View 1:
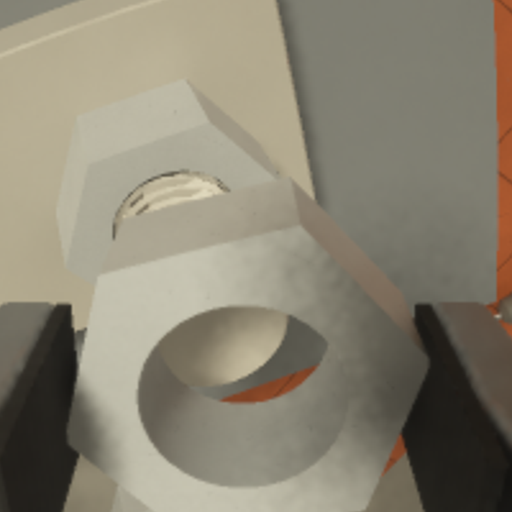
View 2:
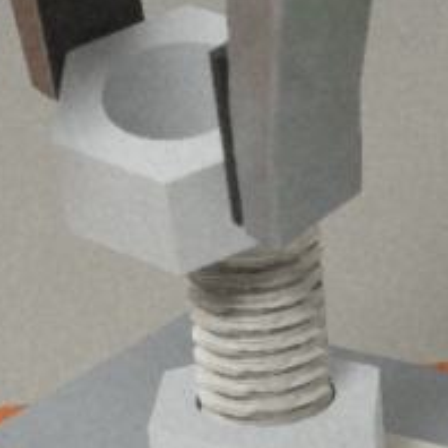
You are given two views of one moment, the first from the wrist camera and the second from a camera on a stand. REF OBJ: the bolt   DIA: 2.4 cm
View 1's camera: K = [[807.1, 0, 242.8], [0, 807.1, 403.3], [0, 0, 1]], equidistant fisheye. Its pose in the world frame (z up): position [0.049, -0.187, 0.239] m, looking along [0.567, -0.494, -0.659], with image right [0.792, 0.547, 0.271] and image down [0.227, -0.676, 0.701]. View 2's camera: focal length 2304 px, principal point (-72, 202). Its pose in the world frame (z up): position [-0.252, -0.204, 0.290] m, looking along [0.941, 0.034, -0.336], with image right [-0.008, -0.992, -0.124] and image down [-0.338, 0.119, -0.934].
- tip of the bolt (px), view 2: (251, 228)
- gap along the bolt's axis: 11.8 mm
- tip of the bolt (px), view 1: (219, 336)
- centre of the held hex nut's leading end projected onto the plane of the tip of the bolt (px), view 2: (197, 248)
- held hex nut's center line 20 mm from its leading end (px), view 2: (177, 92)
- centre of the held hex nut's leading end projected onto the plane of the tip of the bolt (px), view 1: (221, 276)
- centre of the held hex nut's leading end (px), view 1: (242, 327)
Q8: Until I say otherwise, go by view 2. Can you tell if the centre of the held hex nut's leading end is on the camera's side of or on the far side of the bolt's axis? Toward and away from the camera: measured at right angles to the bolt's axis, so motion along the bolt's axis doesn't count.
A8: camera's side
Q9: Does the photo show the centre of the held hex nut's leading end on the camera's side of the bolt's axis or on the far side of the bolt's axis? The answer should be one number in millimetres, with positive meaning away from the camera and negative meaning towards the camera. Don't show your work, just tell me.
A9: -7.2
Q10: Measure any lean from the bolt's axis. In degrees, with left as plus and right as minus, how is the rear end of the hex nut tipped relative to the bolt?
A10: +2°
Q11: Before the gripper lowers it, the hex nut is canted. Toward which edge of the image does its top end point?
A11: Left
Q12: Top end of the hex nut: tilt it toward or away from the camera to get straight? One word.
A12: away
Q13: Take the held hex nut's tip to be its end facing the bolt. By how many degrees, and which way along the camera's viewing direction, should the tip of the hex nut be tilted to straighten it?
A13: 22° toward the camera
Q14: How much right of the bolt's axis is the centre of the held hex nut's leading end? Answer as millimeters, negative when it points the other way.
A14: -9.4
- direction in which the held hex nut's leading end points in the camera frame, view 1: [0.00, -0.51, 0.86]
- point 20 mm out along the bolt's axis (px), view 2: (242, 118)
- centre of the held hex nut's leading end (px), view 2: (191, 183)
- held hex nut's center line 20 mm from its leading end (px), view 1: (242, 401)
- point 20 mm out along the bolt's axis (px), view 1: (255, 428)
